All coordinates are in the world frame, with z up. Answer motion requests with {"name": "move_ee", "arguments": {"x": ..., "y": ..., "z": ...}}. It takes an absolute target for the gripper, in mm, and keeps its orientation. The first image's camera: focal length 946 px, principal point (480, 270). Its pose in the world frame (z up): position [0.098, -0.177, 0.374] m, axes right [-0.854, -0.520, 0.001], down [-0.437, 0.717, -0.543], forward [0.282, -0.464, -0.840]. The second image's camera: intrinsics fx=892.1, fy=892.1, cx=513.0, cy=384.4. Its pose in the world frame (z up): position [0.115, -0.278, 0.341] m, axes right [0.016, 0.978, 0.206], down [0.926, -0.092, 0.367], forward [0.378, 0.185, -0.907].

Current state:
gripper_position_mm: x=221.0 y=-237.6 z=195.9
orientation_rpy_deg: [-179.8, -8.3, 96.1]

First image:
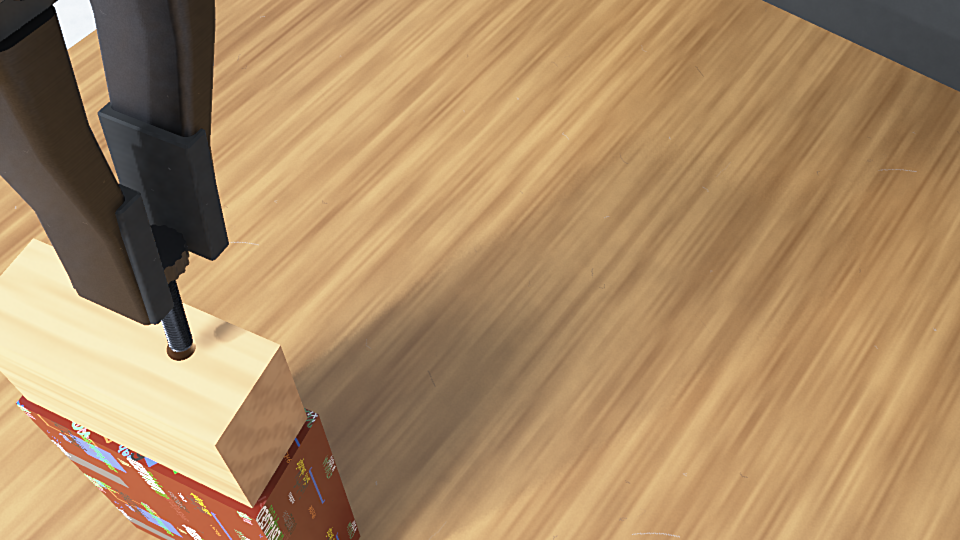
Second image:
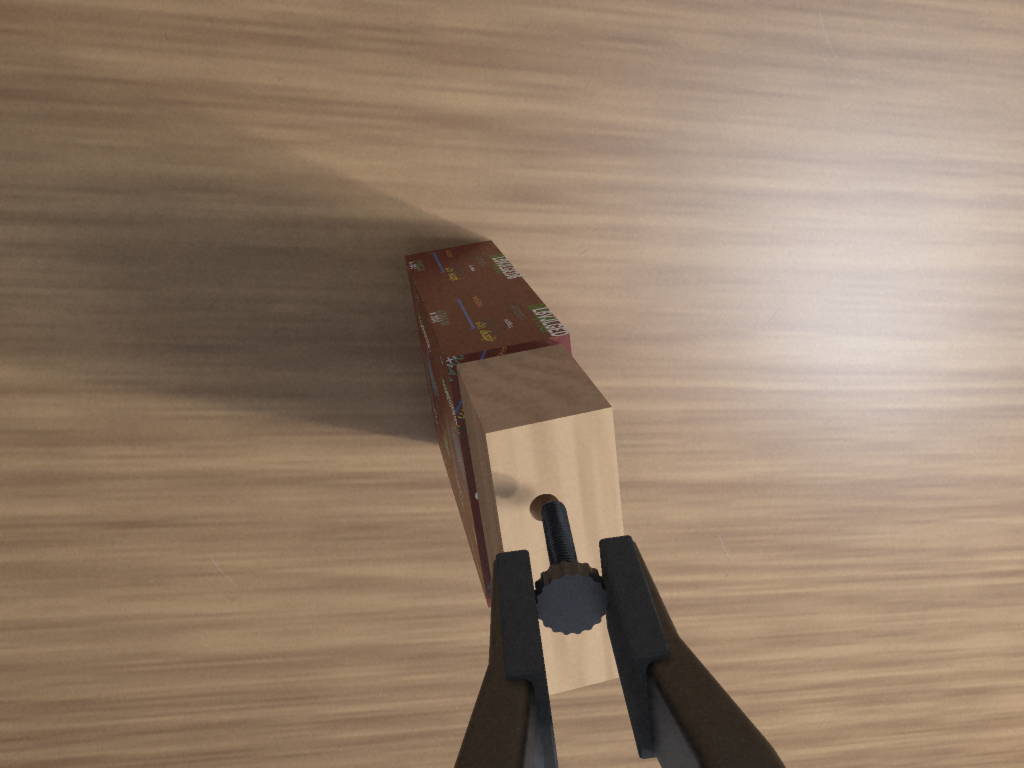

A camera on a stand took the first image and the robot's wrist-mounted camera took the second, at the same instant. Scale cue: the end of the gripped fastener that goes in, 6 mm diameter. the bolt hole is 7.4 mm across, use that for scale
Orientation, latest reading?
[-179.8, -8.3, 96.1]

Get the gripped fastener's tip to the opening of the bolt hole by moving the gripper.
{"name": "move_ee", "arguments": {"x": 223.5, "y": -238.2, "z": 190.0}}
